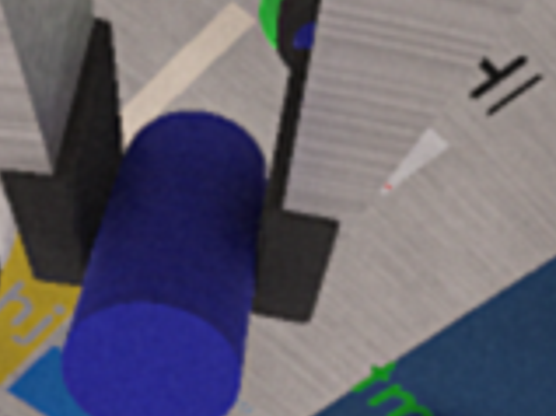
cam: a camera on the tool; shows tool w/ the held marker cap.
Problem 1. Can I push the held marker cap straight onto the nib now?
Not yet. Swing the held marker cap's back end 2° to the left, pivoting on its leading end. Shift the held marker cap 11 mm to the right and 5 mm toward the viewer. Then guide it straight on.
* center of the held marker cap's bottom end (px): [195, 170]
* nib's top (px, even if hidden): [315, 62]
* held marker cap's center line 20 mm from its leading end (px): [174, 264]
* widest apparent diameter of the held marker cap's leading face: 145 px
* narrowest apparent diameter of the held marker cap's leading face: 119 px
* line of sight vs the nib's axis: 25°
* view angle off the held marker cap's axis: 31°
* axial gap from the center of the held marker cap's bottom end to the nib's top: 27 mm
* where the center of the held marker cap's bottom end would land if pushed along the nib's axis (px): [225, 74]
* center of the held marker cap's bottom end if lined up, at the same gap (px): [298, 157]
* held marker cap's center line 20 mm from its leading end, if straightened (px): [166, 264]
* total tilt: 2°
